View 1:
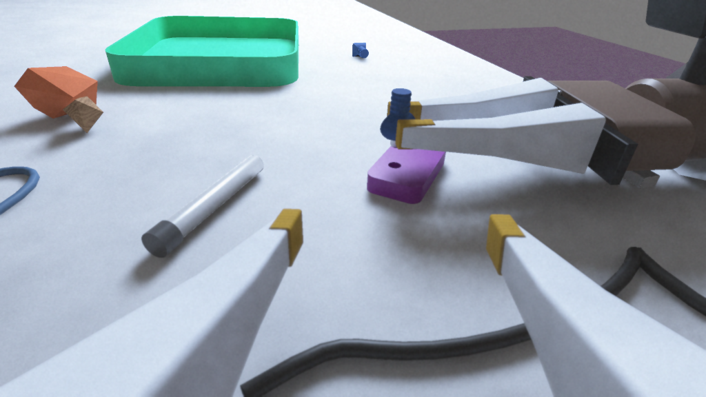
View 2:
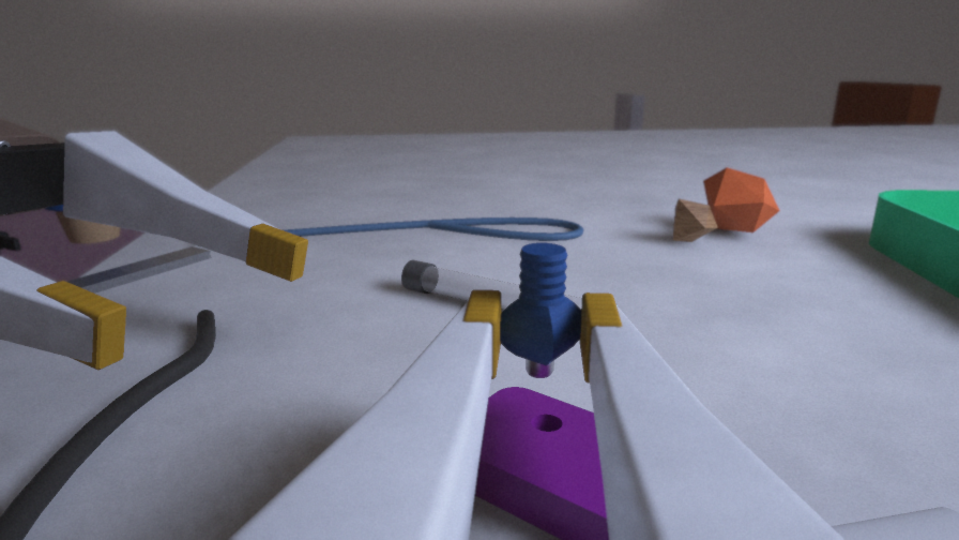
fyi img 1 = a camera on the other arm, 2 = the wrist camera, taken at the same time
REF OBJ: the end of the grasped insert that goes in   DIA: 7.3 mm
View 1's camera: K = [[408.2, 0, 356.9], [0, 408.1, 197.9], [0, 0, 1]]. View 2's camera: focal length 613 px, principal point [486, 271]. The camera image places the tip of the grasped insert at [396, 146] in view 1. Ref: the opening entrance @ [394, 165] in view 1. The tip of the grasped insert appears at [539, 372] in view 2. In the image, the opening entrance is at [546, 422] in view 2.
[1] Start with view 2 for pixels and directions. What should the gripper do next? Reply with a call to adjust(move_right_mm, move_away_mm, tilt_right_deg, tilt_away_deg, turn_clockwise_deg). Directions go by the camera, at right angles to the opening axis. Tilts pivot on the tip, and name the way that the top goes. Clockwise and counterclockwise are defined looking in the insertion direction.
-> adjust(2.3, -0.8, 0, 0, 0)
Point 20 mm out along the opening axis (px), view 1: [397, 135]
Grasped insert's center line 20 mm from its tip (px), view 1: [399, 113]
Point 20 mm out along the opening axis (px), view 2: [549, 353]
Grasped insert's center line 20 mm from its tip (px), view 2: [542, 299]
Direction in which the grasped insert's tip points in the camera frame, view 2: [0.00, 0.94, 0.33]
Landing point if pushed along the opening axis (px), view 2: [538, 420]
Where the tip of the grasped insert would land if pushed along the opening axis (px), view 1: [394, 167]
